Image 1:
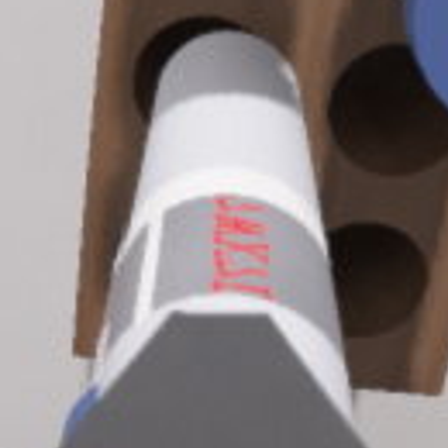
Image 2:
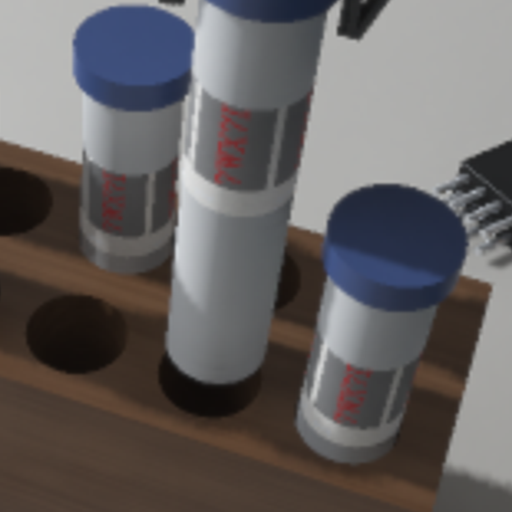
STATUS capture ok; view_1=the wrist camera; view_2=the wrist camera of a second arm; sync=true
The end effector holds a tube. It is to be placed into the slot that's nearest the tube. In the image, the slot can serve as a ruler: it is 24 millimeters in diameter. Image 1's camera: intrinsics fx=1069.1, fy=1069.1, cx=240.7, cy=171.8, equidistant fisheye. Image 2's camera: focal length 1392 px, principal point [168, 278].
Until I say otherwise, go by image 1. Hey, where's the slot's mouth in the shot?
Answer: [204, 85]
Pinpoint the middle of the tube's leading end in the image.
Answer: [228, 98]
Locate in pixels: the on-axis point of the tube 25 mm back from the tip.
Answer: [227, 157]
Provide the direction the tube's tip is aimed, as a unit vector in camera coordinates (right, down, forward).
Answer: [-0.01, -0.39, 0.92]
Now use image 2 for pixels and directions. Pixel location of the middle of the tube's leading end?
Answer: [215, 346]
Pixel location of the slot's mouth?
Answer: [209, 375]
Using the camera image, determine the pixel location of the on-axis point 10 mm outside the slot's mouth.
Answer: [213, 348]
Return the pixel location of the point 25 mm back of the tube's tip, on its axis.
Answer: [225, 275]
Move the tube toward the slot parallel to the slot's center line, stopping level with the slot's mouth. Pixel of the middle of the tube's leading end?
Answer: [213, 362]
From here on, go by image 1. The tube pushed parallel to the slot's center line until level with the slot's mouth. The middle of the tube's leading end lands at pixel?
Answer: [228, 86]
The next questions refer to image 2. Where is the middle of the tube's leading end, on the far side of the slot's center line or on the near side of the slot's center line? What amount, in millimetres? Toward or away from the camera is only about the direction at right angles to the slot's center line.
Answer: 4.0 mm to the far side
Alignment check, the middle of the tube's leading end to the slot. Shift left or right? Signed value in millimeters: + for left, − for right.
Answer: 0.5
